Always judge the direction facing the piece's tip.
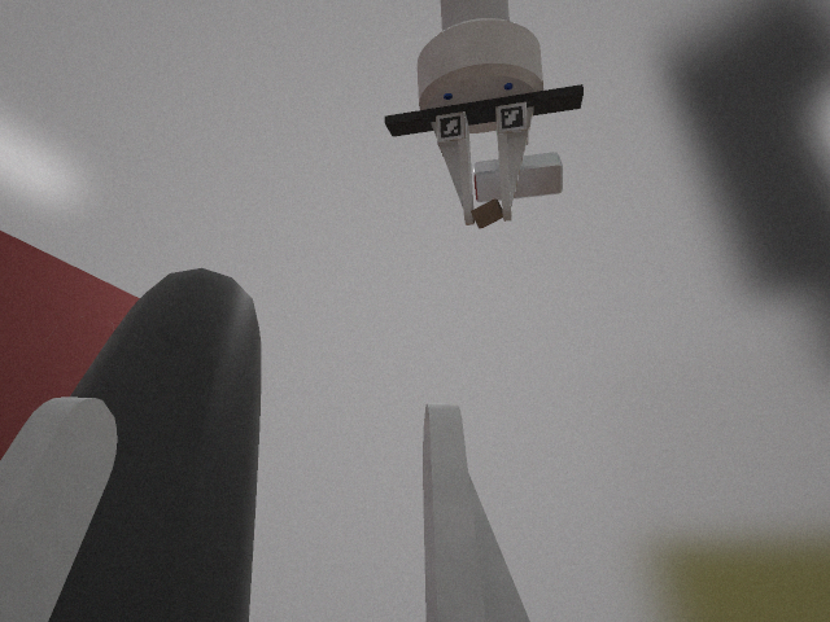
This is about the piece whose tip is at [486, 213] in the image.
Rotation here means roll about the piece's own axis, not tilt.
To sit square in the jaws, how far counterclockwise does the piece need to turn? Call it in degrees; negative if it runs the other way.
-21
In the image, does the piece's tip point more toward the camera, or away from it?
toward
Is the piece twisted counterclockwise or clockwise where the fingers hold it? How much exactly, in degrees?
counterclockwise, 21°
